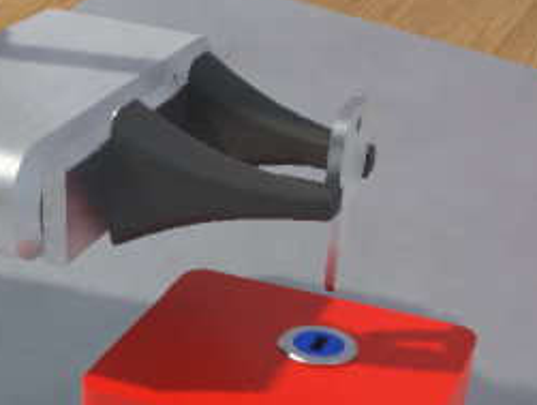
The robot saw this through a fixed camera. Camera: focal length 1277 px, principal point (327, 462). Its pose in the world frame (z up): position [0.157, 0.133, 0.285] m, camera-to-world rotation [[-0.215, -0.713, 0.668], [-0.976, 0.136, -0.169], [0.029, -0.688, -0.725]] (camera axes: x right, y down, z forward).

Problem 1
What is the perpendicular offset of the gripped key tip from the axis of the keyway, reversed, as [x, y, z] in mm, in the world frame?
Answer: [-8.8, 4.4, 2.4]
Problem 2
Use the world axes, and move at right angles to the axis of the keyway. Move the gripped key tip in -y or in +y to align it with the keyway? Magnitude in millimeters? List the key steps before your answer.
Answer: Move right ≈ -1.9 mm, along [-0.28, -0.96, -0.06]
Move away from the camera ≈ -9.9 mm, along [0.94, -0.26, -0.23]
y: -1.9 × -0.96 + -9.9 × -0.26 = 4.4 mm
=> 4.4 mm +y
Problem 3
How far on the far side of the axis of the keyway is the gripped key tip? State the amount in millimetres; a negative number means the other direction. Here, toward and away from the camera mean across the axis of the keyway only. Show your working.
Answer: Tip at (331, 289), keyway at (318, 343)
Gap along the axis ≈ 11.3 mm
Pushed straight in, it lands at (327, 327)
Its miss has a component of 17.1 px away from the camera
Scale that way ≈ 1.72 px/mm
Offset = 17.1 / 1.72 = 9.9 mm
=> 9.9
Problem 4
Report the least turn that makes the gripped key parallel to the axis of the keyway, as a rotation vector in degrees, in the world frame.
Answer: [0, 0, 0]
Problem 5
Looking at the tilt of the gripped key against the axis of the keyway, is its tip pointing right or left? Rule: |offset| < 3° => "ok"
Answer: ok
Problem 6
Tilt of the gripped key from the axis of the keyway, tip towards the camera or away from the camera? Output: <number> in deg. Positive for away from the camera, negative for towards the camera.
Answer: 0
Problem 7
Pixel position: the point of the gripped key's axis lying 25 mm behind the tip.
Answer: (342, 201)
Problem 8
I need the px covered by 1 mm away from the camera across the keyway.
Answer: 1.8
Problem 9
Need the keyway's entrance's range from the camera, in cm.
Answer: 34.2 cm
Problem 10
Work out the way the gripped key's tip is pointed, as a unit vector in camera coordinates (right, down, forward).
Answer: [-0.11, 0.83, 0.54]
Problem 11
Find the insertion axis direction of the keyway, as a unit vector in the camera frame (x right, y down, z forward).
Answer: [-0.10, 0.83, 0.55]
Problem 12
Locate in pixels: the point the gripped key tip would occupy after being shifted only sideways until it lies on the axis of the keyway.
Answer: (323, 305)
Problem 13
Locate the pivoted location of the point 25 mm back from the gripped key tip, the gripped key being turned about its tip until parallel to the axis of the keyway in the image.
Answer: (341, 201)
